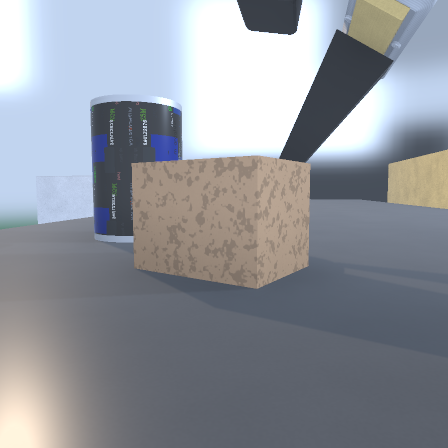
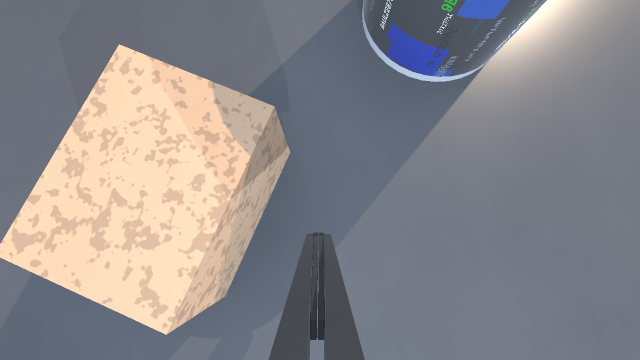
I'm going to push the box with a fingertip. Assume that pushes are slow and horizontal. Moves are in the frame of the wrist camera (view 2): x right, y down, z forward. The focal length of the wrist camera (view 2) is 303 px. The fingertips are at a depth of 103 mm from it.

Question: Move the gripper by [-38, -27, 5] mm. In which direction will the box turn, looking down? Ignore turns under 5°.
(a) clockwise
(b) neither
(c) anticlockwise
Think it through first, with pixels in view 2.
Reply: The push goes from [318, 240] to [211, 161].
In view 2, it goes mostly left.
The center of mass is at [180, 190]. Projected to the push's height, it's at [168, 186].
The push's line passes above the center of mass.
Pushing left, above the center of mass, turns it counterclockwise.
Answer: c
